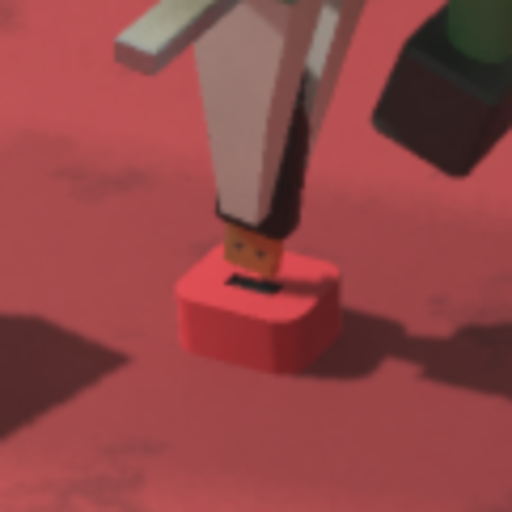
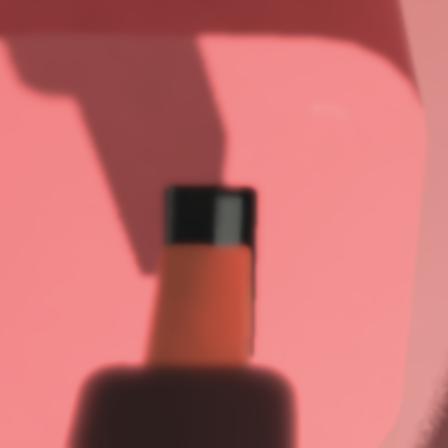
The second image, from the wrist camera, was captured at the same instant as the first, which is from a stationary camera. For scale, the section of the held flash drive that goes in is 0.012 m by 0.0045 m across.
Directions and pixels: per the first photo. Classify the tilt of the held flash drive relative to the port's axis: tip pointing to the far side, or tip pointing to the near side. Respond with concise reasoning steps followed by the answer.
If it were straight, the held flash drive would be seen about 58° from end-on
It's seen about 54° from end-on
Its rear end leans 58 - 54 = 4° to the near side, so its tip points to the far side
Final answer: Far side
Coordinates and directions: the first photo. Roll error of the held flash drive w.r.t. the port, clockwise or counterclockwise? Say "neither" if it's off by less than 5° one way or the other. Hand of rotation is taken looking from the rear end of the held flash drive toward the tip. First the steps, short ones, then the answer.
Across its tip, its midline runs from (227, 256) to (276, 275)
Matched to the port, that would run from (227, 255) to (276, 275)
So it's rolled about 1° counterclockwise
Final answer: neither
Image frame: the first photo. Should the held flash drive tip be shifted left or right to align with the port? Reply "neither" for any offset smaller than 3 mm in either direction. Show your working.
Tip at (251, 265), port at (254, 284)
Gap along the axis ≈ 4.9 mm
Pushed straight in, it lands at (253, 284)
Its miss has a component of 0.5 px left
Scale that way ≈ 4.66 px/mm
Offset = 0.5 / 4.66 = 0.1 mm
Final answer: neither
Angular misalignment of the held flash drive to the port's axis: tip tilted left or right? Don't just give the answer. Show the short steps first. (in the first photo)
Tip at (251, 265)
10 mm back along its center line: (255, 228)
If it were straight, that would be at (248, 226)
The difference has a component of 7.1 px right
At about 4.72 px/mm, that's 7.1 / 4.72 = 1.5 mm
Its rear end leans asin(1.5 / 10) = 9° that way, so its tip points left
Final answer: Left
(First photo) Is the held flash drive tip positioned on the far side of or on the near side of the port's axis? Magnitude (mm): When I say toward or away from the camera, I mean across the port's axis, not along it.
Far side, 0.1 mm
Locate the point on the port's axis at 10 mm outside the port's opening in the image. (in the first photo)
(250, 246)
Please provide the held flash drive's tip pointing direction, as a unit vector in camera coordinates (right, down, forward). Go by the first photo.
[-0.22, 0.76, 0.61]
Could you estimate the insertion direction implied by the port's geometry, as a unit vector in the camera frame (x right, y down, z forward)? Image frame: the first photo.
[-0.06, 0.81, 0.58]
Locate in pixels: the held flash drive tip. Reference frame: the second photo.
(206, 346)
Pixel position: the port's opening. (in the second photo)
(210, 275)
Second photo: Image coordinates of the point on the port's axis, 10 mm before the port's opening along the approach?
(201, 427)
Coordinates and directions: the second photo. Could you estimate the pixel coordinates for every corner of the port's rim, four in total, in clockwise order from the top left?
(162, 182), (259, 184), (254, 361), (164, 360)
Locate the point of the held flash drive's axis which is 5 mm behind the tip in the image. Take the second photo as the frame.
(200, 414)
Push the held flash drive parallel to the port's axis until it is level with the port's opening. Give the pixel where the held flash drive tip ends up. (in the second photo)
(210, 277)
